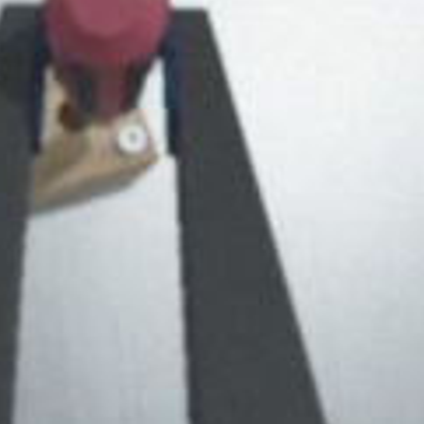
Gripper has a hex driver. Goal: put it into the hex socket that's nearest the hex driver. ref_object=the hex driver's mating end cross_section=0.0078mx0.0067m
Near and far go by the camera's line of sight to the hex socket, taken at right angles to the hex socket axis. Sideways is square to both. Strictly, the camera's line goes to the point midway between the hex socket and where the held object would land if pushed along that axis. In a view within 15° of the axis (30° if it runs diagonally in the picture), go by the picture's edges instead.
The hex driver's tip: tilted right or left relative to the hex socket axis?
Right

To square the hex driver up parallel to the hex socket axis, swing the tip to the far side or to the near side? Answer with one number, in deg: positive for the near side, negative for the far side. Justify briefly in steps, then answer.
Tip at [103, 111]
50 mm back along its center line: [104, 62]
If it were straight, that would be at [165, 7]
The difference has a component of 72.0 px to the near side
At about 5.86 px/mm, that's 72.0 / 5.86 = 12.3 mm
Its top leans asin(12.3 / 50) = 14° that way, so its tip points to the far side
=> 14

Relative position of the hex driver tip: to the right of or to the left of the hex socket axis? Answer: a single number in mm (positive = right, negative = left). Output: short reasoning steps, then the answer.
Tip at [103, 111], hex socket at [74, 115]
Gap along the axis ≈ 8.0 mm
Pushed straight in, it lands at [96, 123]
Its miss has a component of 22.7 px right
Scale that way ≈ 4.74 px/mm
Offset = 22.7 / 4.74 = 4.8 mm
=> 4.8

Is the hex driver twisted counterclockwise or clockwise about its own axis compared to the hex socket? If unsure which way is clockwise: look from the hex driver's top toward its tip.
Clockwise
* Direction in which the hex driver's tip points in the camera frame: [-0.05, 0.27, 0.96]
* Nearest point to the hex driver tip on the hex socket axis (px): [81, 103]
